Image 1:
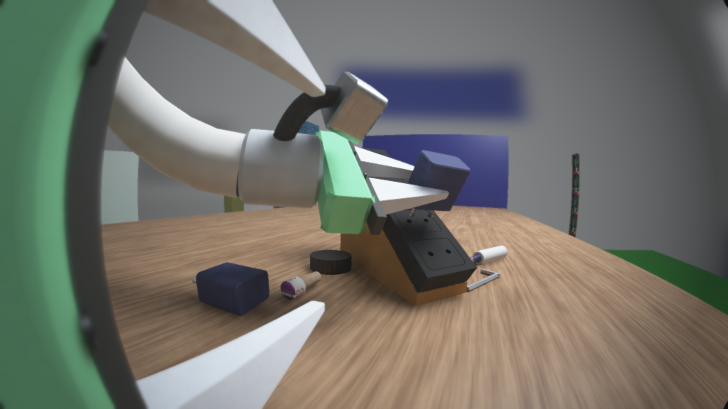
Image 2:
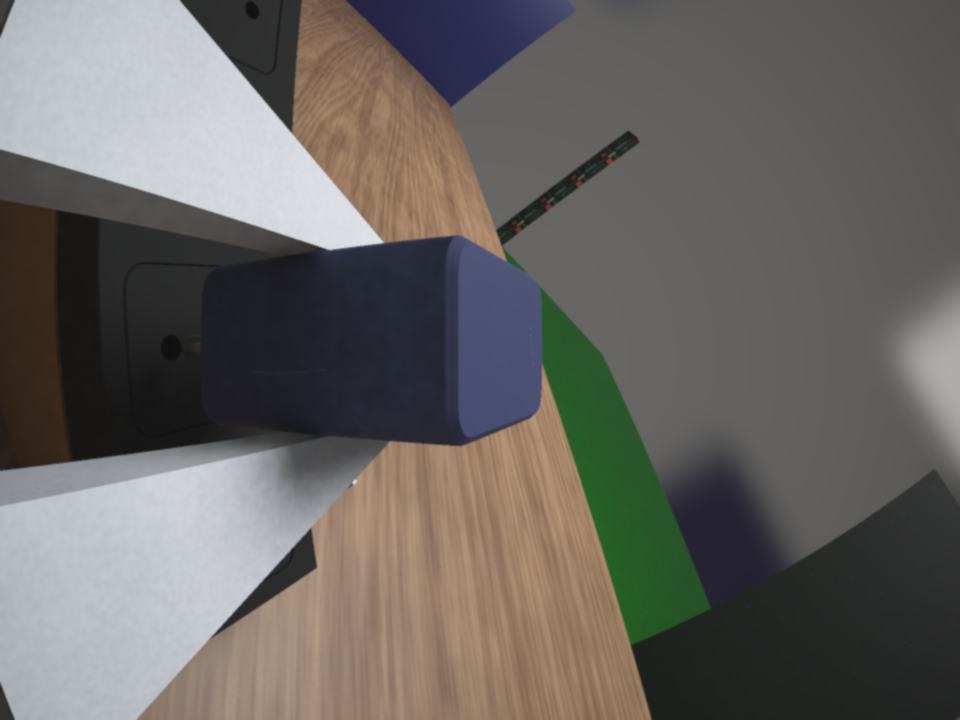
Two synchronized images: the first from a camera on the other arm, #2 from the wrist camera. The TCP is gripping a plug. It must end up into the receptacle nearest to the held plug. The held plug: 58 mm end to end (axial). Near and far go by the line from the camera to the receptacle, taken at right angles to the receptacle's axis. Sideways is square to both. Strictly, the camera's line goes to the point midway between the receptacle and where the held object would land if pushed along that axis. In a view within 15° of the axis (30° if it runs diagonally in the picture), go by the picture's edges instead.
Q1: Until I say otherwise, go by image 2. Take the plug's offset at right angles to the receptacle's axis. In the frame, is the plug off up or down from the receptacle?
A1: down
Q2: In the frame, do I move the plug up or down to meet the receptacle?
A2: up
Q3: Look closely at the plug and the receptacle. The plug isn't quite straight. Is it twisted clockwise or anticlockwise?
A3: clockwise
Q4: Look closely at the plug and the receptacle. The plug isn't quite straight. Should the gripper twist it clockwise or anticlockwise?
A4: anticlockwise
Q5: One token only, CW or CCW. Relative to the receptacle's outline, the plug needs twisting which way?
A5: CCW
